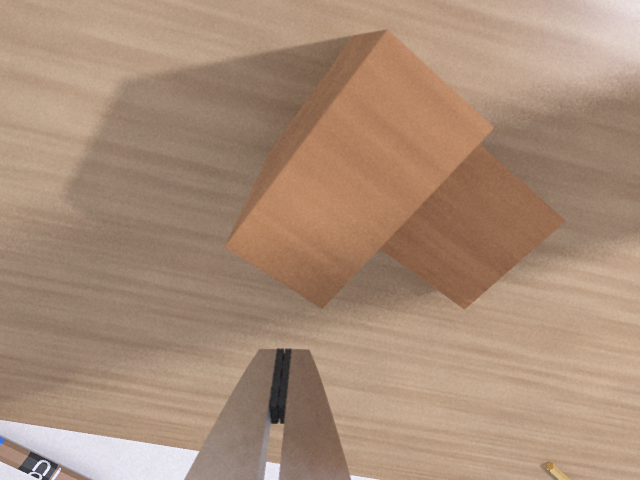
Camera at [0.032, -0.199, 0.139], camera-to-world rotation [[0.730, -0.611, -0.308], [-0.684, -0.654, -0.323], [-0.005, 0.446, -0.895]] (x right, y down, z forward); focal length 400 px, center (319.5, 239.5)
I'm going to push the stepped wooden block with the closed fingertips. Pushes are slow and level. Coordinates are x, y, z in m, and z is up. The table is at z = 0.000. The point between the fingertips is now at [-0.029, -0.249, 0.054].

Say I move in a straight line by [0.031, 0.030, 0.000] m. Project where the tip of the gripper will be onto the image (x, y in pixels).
[289, 213]

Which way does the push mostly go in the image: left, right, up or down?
up

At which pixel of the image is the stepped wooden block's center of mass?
[385, 172]

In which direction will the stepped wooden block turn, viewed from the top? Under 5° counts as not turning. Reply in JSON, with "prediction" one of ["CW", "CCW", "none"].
{"prediction": "CW"}
